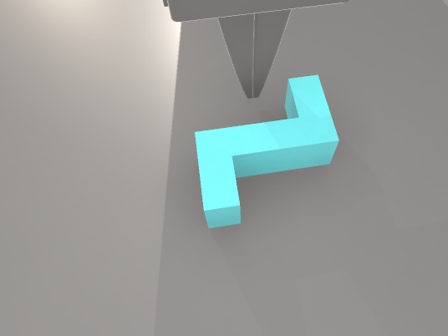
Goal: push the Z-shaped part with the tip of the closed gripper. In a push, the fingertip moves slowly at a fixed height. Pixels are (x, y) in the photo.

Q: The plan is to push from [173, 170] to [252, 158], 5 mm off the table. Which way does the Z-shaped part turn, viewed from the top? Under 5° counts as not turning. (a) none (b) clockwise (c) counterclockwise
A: a
